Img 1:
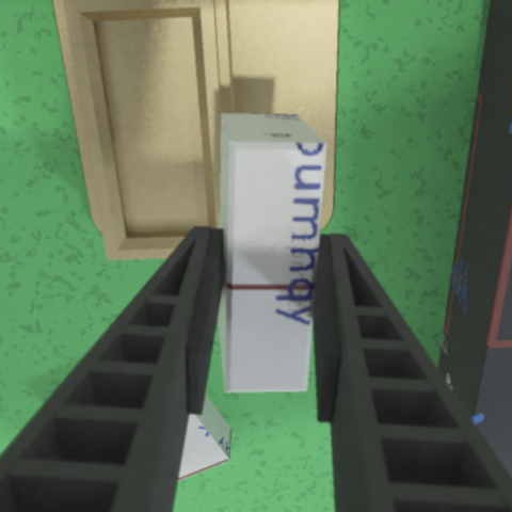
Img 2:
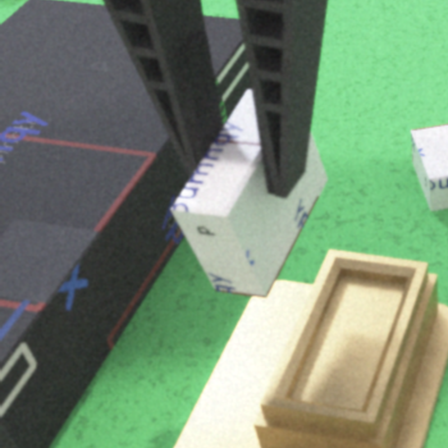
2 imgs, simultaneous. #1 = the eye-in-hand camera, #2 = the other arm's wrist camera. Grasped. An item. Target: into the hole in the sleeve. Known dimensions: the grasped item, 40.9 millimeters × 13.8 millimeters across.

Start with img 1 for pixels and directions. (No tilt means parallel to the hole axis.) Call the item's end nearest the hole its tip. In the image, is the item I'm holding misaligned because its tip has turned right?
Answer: No

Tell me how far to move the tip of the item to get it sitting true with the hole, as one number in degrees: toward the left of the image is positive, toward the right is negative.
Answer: -3.9°

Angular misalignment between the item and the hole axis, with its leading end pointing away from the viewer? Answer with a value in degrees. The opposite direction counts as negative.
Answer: 7.8

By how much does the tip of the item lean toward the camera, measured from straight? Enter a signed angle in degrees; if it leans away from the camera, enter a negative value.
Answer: -7.8°

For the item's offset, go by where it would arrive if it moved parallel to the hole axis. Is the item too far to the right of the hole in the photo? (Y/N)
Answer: Y

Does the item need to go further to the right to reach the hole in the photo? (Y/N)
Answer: N

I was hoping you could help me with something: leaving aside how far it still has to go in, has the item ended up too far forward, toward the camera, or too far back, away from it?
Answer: back

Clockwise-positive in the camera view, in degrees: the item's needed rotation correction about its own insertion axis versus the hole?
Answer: -4.4°

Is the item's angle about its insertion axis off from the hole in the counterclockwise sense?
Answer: No.

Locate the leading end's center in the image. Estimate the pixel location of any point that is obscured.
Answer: (255, 221)

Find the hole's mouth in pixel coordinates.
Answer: (154, 140)

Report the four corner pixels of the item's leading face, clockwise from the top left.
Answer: (225, 116), (292, 118), (280, 313), (222, 313)

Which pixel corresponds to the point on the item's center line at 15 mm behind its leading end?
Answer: (262, 247)

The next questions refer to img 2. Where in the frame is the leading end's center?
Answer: (275, 235)

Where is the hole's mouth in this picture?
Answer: (349, 328)

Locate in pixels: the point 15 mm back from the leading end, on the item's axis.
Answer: (256, 192)

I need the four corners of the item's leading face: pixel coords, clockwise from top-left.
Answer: (283, 179), (324, 183), (266, 297), (221, 291)

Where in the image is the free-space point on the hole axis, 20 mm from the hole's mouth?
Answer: (341, 272)

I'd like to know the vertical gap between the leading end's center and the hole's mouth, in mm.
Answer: 18.8

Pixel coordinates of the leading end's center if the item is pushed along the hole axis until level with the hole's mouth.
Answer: (286, 287)

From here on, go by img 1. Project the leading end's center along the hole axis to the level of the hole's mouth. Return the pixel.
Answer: (256, 186)
